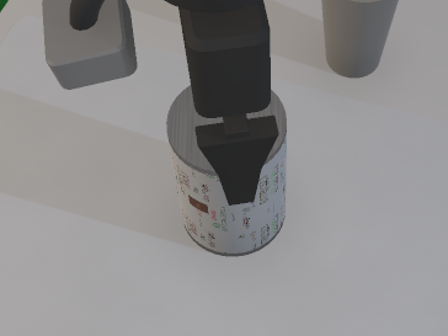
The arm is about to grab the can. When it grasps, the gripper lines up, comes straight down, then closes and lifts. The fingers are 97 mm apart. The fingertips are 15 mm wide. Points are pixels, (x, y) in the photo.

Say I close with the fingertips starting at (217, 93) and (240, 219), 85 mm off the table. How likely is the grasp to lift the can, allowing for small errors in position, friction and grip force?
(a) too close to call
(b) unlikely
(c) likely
c
